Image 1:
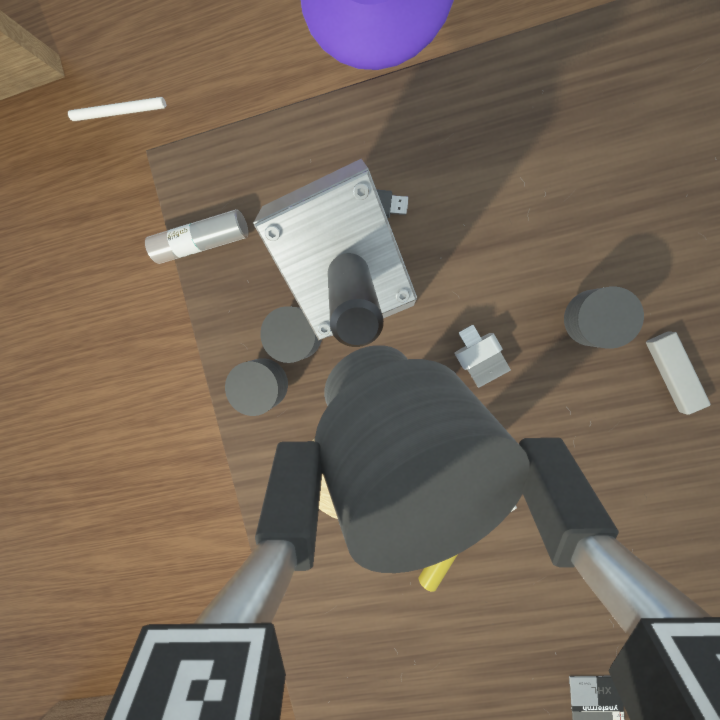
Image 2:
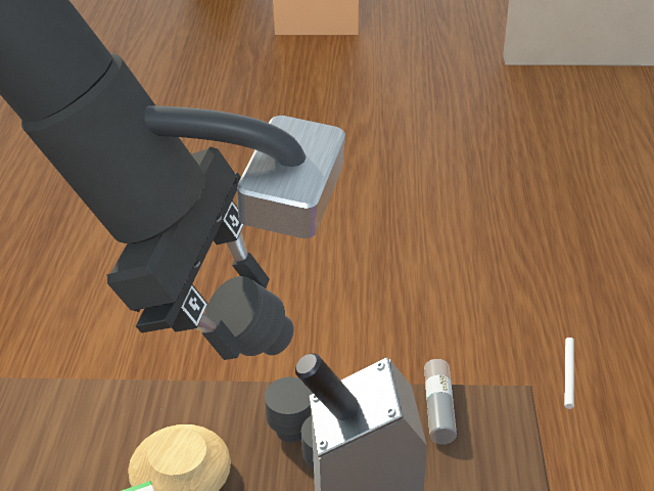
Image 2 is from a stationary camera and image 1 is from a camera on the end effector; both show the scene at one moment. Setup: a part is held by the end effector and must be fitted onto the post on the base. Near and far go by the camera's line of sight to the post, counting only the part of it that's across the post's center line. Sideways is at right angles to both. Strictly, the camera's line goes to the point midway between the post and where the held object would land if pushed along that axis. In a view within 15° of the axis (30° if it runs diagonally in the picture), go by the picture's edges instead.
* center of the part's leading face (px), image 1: (368,384)
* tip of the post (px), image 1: (357,326)
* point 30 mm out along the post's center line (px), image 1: (366,378)
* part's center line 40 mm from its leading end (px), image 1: (439,505)
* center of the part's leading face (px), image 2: (276,335)
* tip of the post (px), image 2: (306,363)
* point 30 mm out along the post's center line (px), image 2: (279,334)
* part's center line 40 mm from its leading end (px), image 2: (232,309)
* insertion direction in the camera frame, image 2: [0.50, 0.64, 0.59]
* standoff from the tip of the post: 30.3 mm
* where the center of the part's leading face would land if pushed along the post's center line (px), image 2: (303,365)
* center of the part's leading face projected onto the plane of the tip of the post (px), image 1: (359,331)
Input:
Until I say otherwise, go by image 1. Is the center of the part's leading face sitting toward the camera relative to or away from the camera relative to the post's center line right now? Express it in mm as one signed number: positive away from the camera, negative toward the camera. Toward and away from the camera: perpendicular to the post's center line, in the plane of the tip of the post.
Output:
1.8
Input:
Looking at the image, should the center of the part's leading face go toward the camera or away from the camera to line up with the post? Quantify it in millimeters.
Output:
toward, 1.8 mm
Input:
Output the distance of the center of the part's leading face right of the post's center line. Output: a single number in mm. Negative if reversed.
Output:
0.4
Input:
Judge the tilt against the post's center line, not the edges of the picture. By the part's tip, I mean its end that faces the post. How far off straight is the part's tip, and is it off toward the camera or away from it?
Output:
5°, toward the camera
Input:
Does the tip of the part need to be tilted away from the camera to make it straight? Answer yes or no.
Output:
yes
